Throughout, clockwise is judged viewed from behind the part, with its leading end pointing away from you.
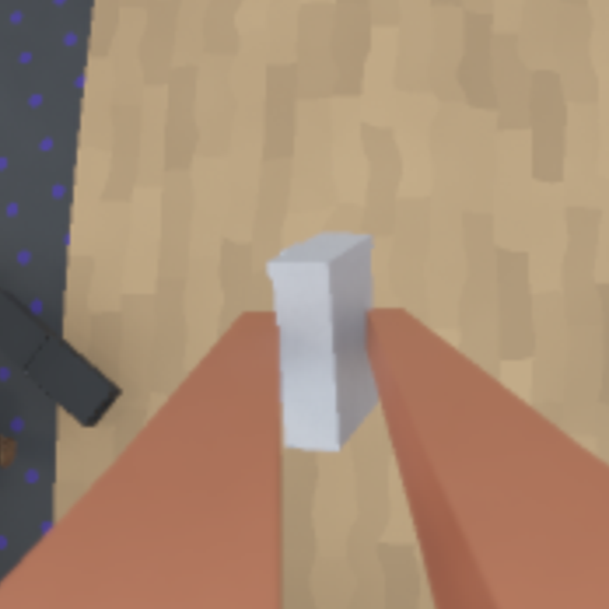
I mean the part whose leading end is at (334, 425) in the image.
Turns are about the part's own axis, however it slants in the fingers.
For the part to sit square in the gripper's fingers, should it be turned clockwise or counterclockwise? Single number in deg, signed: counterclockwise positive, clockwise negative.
22
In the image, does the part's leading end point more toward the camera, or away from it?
away
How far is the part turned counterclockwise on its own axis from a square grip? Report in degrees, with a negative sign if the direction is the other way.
-22
